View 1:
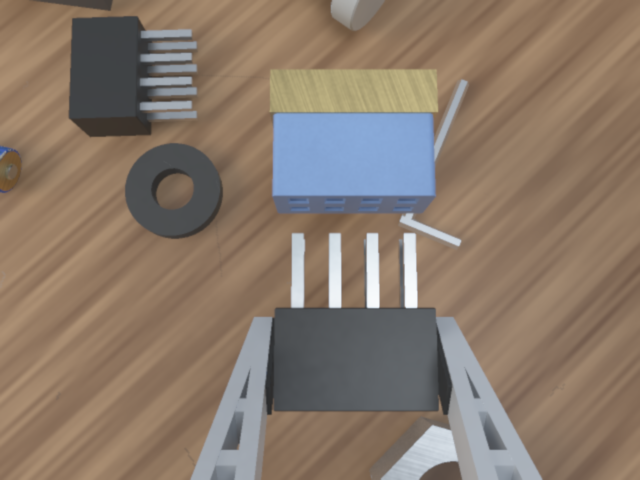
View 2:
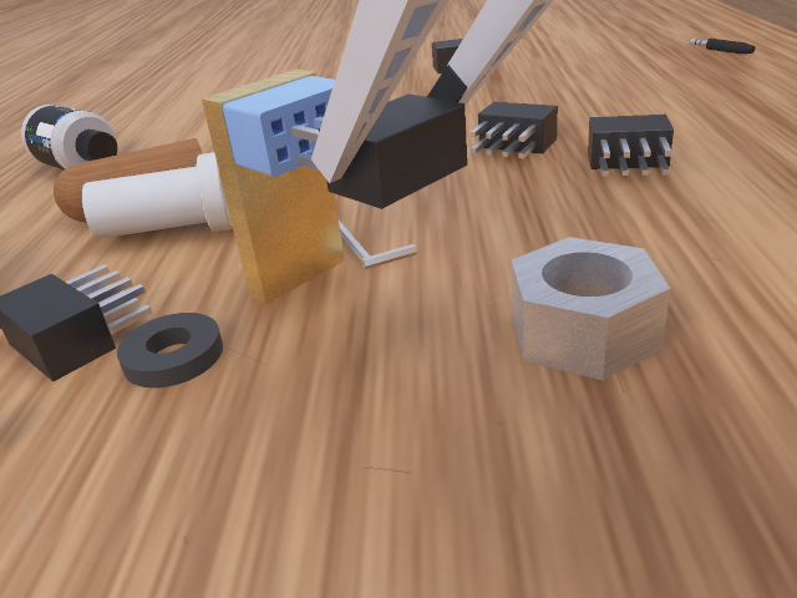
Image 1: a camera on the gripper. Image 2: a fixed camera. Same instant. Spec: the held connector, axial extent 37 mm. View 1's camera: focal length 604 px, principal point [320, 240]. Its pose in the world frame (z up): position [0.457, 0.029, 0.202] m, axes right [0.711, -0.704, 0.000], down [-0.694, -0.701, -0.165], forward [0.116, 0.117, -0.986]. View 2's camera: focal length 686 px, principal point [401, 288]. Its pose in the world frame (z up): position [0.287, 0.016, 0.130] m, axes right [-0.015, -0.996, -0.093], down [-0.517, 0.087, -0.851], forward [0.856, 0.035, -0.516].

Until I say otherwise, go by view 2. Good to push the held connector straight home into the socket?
Yes. It's lined up and straight, so guide it straight in.
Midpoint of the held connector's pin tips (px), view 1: [352, 237]
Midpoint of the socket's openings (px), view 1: [352, 205]
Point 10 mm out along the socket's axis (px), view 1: [352, 248]
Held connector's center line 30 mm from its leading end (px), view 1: [353, 375]
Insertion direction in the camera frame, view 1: [0.00, -0.99, 0.16]
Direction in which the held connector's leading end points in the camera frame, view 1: [0.00, -0.99, 0.16]
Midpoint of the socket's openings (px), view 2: [313, 128]
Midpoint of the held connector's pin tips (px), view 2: [330, 131]
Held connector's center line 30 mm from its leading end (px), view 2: [406, 150]
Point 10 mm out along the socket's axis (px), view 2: [336, 134]
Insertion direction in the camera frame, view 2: [-0.72, -0.30, 0.63]
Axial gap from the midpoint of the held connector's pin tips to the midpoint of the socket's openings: 0.7 cm
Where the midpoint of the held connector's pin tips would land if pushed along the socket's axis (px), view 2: [313, 127]
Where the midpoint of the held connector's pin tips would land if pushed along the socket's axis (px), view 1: [352, 204]
